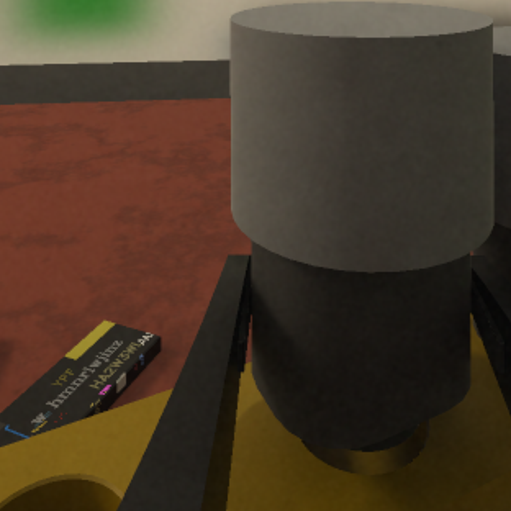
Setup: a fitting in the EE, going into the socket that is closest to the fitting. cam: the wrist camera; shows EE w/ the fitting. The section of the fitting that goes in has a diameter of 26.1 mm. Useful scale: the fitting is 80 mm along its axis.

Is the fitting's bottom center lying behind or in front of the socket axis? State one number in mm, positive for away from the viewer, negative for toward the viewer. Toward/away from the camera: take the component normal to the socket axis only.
-0.1

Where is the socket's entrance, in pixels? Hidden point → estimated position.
[360, 416]

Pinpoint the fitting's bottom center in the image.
[360, 401]

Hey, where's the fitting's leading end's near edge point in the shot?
[360, 451]

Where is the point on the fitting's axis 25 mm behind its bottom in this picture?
[359, 281]

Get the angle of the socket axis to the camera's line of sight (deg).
52

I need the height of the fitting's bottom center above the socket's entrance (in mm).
3.0

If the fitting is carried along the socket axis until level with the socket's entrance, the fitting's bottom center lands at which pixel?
[360, 416]

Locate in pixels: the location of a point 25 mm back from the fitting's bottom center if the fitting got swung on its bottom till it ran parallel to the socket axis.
[359, 281]
